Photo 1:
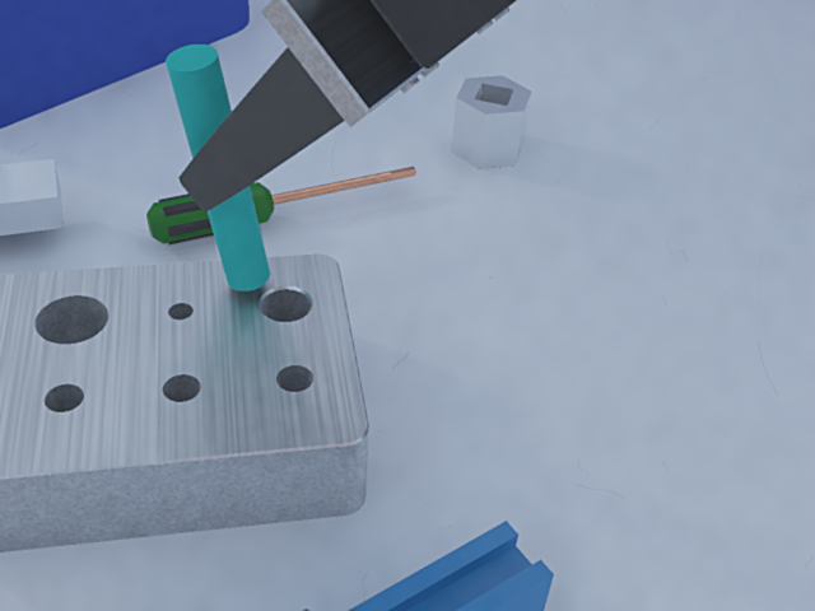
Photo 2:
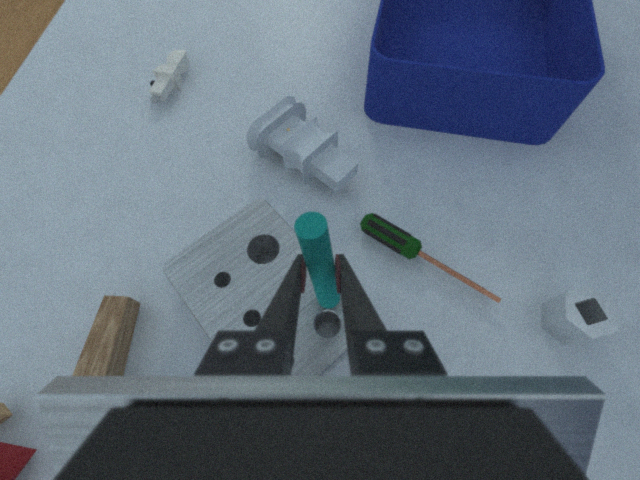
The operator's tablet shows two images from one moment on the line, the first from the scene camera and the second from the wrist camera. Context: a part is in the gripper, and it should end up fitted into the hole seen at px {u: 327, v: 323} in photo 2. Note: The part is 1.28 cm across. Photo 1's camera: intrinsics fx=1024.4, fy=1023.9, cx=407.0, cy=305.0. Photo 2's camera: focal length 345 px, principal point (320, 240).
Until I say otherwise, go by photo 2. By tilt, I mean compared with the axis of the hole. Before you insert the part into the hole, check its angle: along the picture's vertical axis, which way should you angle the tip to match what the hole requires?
Up

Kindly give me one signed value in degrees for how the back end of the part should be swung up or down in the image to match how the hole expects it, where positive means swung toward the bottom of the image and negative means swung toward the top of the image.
+6.4°

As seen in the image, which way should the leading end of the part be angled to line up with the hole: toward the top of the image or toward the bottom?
top

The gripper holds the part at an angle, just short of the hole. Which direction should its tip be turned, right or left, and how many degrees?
Left, 5.1 degrees

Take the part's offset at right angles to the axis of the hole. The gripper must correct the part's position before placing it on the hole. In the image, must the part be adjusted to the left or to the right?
To the left

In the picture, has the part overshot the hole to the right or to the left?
It has overshot to the right.

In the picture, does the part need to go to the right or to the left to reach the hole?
It needs to go to the left.

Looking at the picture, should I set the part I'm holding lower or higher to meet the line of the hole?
lower

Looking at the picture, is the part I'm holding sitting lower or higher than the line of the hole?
higher
